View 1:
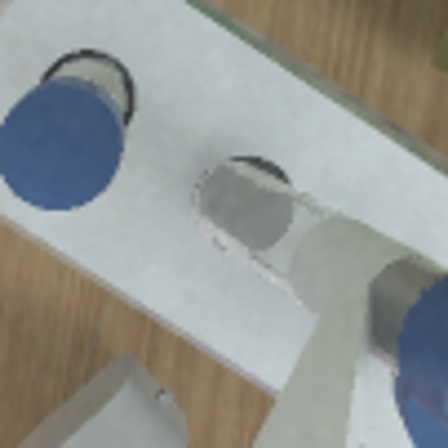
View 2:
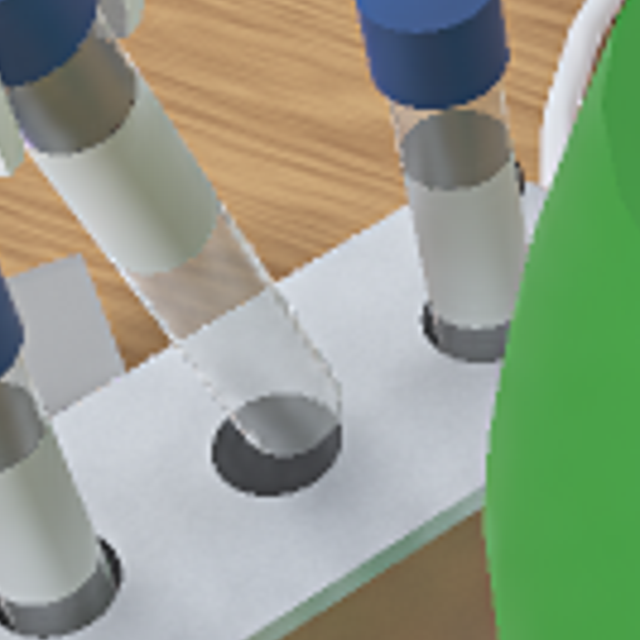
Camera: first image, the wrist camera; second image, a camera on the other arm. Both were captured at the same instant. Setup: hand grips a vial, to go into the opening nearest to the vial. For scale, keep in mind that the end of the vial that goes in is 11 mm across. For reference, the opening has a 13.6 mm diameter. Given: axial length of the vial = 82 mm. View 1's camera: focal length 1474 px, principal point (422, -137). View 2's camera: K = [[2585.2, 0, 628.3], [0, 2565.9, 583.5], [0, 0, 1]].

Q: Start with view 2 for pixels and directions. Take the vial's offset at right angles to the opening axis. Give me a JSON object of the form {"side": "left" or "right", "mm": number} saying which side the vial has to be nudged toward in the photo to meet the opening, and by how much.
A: {"side": "left", "mm": 2.5}
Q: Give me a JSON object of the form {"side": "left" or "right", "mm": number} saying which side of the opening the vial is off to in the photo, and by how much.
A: {"side": "right", "mm": 2.5}
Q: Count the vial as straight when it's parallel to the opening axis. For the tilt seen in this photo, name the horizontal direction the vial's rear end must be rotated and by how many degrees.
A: Right, 10°
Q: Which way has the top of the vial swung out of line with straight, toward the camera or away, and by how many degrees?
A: Toward the camera, 12°
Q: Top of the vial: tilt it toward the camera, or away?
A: Away
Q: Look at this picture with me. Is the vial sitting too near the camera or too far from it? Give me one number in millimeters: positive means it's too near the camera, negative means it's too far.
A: -1.4 mm
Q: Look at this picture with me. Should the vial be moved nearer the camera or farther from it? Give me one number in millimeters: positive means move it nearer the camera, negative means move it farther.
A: +1.4 mm
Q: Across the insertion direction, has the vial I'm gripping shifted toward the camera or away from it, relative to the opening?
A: It has shifted away from the camera.
